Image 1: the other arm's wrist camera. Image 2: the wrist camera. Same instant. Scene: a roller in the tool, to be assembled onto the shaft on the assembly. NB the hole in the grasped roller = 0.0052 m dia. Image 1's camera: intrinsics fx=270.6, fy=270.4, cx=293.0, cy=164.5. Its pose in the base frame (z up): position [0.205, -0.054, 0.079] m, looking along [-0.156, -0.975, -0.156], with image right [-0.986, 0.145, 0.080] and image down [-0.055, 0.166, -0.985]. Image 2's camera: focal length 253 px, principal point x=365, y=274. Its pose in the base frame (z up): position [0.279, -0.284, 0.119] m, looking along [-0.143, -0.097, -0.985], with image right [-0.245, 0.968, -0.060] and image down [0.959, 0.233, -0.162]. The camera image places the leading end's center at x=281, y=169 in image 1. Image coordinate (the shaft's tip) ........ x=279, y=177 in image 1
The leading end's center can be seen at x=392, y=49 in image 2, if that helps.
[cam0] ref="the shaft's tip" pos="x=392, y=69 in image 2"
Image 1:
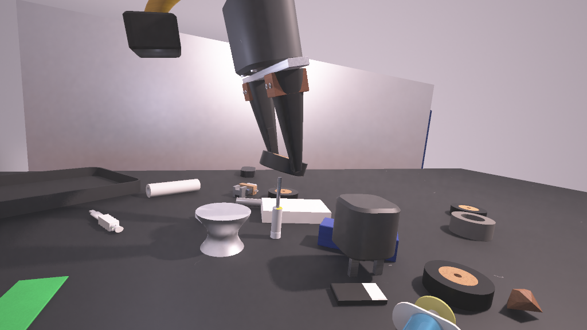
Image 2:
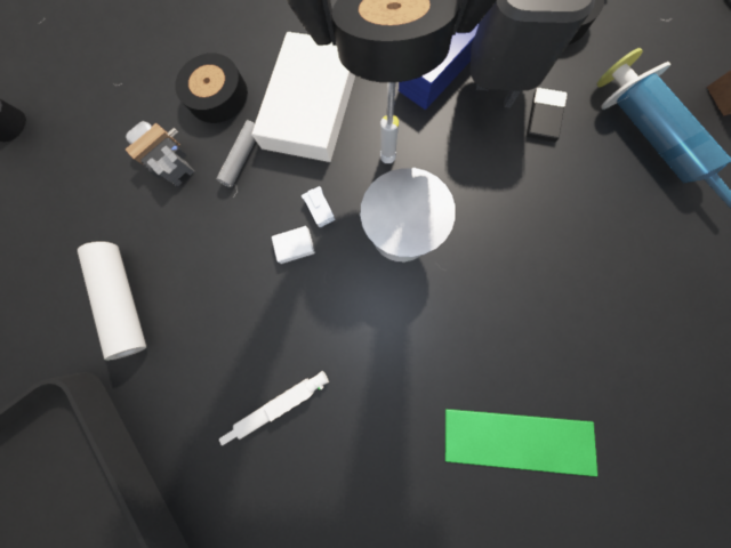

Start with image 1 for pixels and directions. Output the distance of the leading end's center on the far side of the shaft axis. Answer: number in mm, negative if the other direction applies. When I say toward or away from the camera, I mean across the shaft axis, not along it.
1
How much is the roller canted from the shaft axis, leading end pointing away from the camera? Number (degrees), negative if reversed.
-5
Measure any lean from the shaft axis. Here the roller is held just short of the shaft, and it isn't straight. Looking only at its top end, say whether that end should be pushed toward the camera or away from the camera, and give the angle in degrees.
Toward the camera, 5°
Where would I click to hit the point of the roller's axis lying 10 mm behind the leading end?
x=284, y=159
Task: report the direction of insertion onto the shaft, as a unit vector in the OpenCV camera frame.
[-0.08, 0.98, 0.16]
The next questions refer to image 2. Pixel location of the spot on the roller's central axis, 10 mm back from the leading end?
x=393, y=16
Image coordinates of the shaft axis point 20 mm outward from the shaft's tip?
x=394, y=14
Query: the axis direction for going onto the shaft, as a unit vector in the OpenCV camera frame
[0.06, 0.16, 0.98]
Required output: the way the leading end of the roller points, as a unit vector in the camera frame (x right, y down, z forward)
[0.07, 0.40, 0.92]
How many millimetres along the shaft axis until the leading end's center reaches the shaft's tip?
7 mm
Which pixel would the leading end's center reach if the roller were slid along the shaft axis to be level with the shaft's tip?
x=392, y=67
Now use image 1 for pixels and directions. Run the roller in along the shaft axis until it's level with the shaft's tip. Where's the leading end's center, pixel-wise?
x=280, y=177
